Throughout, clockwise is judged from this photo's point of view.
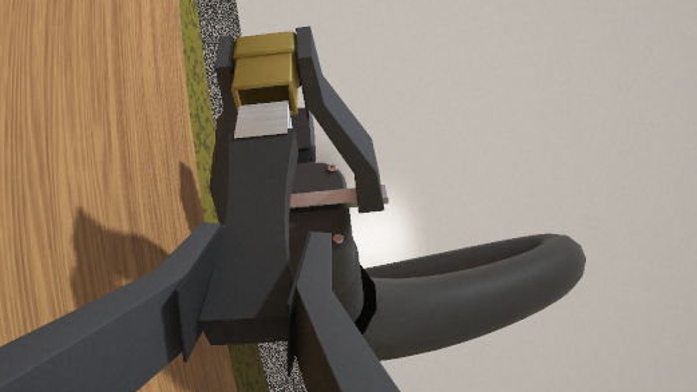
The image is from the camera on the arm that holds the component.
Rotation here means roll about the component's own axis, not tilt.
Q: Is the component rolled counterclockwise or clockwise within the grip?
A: Counterclockwise

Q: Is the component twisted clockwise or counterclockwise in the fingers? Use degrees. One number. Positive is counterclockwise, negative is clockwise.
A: 5.6
